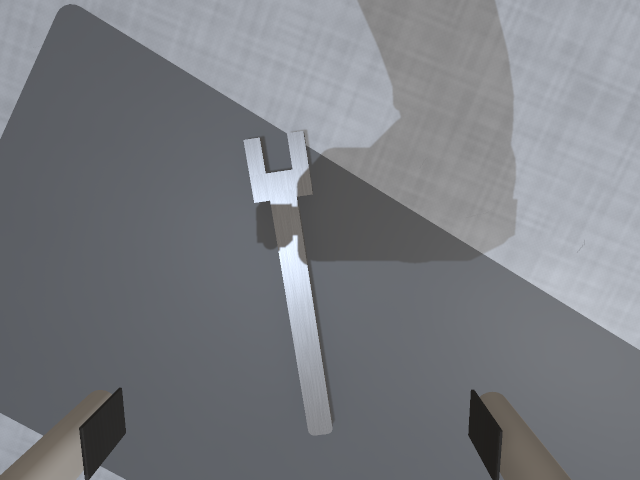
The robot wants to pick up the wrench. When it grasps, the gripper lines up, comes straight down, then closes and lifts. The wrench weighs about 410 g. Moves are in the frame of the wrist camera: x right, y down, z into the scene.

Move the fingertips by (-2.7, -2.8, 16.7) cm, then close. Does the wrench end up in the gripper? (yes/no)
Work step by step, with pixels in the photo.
Open fingertips: (201, 273) and (344, 273)
Their height above the table: 0.5 cm
Way in: clear.
The fingers overlap it by 0.6 cm from their tips.
Width at the pads: 1.9 cm
Once gripped, the pads press on it head-on.
Weight: about 410 g
Center of mass: (297, 278), 0.4 cm horizontally from the middle of where it's gripped
The pads can hold that.
Answer: yes
